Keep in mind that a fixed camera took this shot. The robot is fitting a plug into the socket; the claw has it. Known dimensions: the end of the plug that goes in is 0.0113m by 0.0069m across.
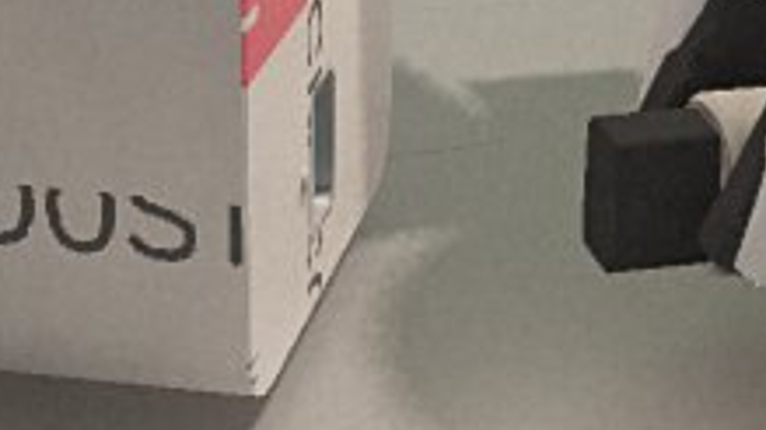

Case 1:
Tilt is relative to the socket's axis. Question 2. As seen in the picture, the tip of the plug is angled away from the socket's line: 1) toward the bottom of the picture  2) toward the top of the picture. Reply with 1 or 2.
1
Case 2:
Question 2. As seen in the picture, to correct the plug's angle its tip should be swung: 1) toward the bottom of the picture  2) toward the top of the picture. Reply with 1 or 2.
2
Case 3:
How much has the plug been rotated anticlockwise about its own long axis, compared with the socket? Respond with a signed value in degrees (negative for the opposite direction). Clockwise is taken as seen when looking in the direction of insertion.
1
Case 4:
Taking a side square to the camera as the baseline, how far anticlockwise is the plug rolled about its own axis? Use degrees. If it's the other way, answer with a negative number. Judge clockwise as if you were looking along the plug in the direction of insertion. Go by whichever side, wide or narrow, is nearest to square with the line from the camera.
26
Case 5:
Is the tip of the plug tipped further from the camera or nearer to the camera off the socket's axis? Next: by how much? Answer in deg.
25 degrees nearer
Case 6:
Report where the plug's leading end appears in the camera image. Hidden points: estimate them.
(597, 195)
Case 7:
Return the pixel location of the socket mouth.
(322, 149)
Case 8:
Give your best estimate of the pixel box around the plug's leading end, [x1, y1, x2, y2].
[579, 110, 616, 280]
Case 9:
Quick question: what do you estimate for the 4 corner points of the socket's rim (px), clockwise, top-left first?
(332, 63), (332, 198), (311, 235), (311, 96)
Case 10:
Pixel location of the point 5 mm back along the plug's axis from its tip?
(658, 189)
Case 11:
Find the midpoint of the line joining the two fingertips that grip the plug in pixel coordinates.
(751, 235)
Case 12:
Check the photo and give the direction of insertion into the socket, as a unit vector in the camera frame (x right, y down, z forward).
[-0.99, -0.10, 0.08]
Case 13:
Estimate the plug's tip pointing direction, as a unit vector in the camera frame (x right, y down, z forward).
[-0.94, 0.10, -0.33]
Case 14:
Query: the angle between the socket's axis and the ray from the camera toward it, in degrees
78
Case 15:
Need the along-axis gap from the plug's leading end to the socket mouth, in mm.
21.8
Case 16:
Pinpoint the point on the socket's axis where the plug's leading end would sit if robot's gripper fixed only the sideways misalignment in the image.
(600, 175)
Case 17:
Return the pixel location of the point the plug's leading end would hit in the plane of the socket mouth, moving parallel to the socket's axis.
(319, 168)
